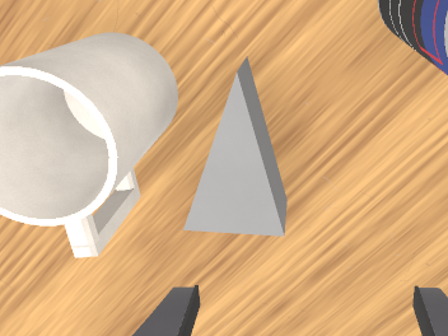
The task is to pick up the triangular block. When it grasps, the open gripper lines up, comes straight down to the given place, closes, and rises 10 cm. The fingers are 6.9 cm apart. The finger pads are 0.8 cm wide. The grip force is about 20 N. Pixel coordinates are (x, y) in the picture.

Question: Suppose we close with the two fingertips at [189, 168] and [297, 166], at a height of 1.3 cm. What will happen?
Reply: It's held firmly, and lifts cleanly.
